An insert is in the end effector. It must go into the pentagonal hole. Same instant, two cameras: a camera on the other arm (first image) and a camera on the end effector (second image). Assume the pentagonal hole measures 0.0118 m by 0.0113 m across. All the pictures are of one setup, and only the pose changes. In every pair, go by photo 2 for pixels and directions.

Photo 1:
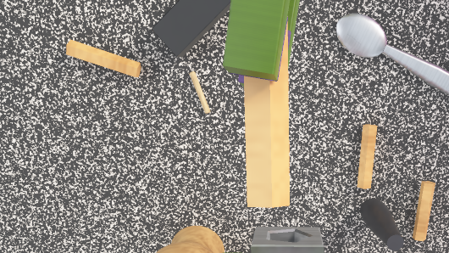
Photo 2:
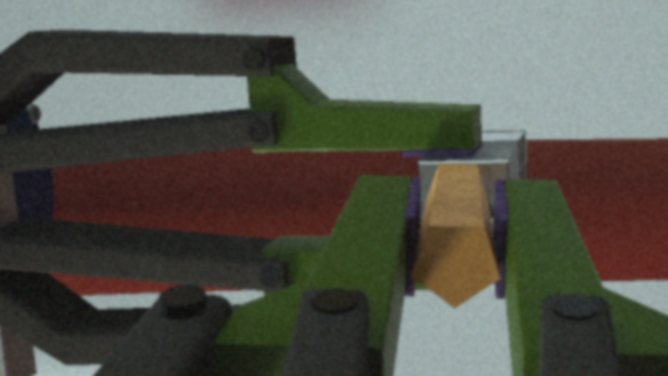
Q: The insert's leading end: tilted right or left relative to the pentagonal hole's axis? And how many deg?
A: left, 7.7°
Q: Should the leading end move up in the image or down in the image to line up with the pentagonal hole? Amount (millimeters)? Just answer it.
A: down, 5.5 mm
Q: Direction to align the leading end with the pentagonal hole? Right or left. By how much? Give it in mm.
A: right, 0.2 mm
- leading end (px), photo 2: (457, 189)
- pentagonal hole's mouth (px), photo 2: (464, 207)

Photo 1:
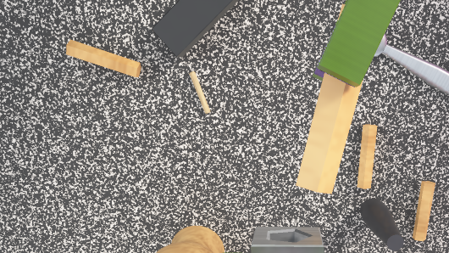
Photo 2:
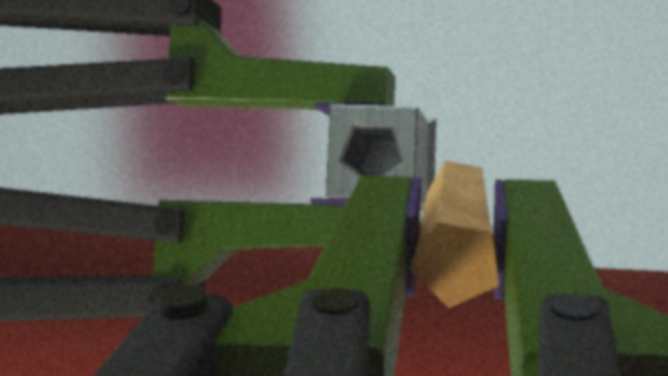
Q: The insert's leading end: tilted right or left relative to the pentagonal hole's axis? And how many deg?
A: left, 2.5°
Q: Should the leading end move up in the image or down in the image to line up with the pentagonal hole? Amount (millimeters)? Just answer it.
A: up, 8.1 mm
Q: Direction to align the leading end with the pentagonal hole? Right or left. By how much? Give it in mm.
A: left, 17.9 mm
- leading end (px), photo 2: (458, 189)
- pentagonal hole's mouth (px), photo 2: (371, 151)

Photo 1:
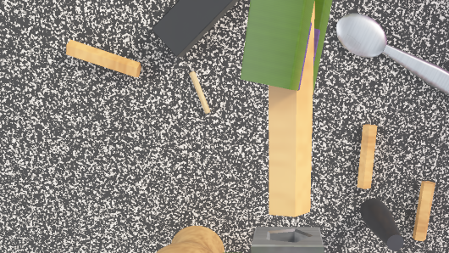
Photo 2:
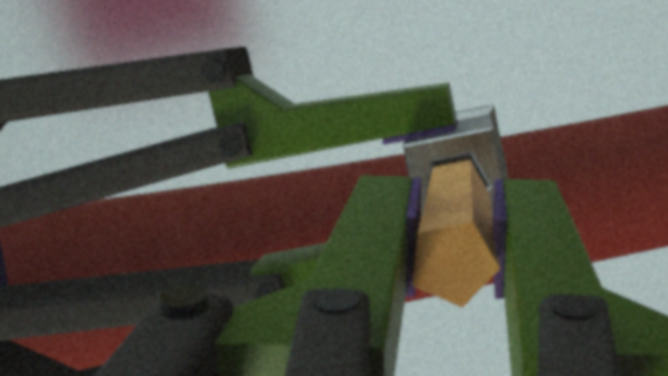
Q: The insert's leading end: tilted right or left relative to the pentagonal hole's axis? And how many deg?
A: right, 0.1°
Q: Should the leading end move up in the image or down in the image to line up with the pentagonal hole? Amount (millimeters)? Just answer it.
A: 0.0 mm
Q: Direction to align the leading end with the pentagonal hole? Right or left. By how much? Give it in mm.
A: 0.0 mm
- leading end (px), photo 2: (456, 189)
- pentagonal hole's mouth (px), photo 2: (457, 182)

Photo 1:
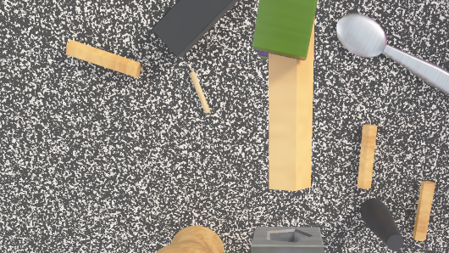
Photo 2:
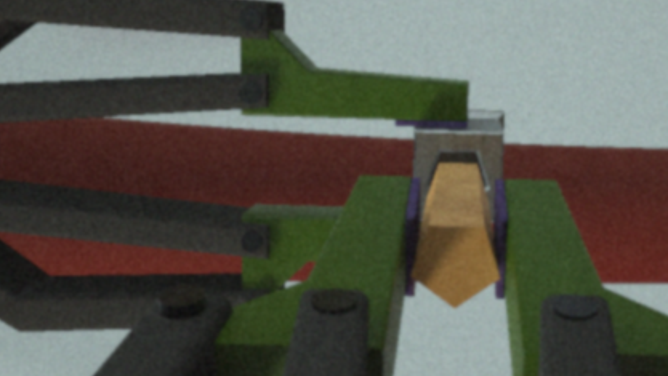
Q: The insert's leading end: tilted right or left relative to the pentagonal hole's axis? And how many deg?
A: 0.0°
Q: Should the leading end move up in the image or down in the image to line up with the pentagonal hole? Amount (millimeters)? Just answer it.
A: 0.0 mm
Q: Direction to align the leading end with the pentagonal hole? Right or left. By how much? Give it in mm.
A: 0.0 mm
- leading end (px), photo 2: (457, 189)
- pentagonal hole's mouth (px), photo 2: (458, 176)
